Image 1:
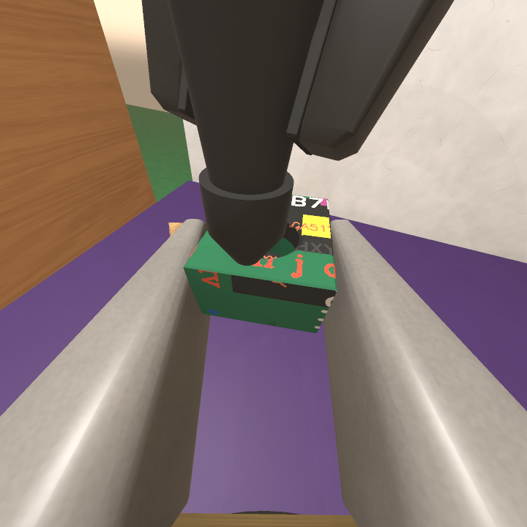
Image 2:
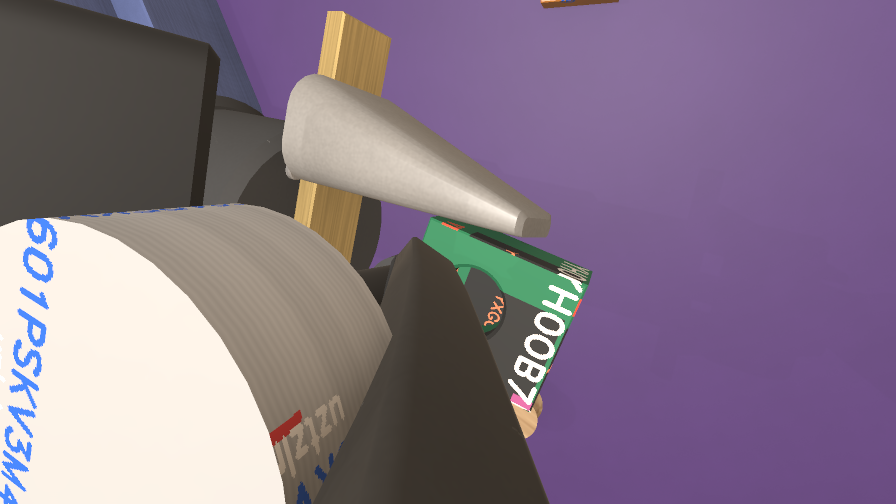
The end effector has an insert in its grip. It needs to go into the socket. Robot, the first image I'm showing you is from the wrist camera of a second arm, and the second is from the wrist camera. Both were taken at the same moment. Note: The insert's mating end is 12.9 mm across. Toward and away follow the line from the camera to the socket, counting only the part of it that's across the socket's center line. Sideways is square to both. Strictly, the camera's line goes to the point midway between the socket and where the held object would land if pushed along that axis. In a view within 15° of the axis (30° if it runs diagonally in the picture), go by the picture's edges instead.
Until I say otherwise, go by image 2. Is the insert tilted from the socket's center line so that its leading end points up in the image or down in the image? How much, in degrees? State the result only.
1 degree up
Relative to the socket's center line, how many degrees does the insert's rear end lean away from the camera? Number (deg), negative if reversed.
+1
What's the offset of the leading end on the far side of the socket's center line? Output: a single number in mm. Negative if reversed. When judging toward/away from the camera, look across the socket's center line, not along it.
+2.9
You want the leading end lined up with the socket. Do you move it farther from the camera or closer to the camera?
closer
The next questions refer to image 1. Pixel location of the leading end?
[246, 255]
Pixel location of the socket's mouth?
[266, 233]
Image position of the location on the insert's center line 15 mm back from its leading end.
[247, 175]
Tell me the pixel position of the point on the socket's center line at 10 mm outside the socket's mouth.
[268, 188]
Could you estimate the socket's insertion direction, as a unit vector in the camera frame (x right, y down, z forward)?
[-0.04, 0.69, 0.72]
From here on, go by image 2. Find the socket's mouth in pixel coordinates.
[465, 304]
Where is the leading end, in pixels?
[432, 276]
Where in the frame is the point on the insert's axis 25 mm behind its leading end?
[370, 309]
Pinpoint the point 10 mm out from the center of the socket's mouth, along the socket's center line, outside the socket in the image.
[448, 317]
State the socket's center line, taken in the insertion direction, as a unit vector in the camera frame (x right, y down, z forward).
[0.33, -0.12, 0.94]
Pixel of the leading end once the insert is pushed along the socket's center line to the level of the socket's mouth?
[432, 276]
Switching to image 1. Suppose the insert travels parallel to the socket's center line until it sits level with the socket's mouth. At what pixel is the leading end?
[246, 256]
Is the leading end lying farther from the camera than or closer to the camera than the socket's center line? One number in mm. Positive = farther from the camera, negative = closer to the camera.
-7.6
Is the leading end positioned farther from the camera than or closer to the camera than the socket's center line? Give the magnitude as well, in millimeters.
7.6 mm closer
